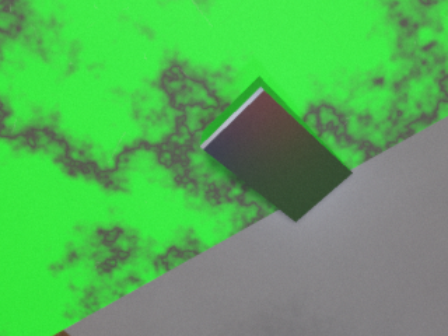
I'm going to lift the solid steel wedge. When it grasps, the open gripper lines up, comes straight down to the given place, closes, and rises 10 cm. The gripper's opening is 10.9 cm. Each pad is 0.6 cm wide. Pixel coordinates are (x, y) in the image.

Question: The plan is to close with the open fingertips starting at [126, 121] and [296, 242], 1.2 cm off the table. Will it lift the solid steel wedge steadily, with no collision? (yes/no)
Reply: no
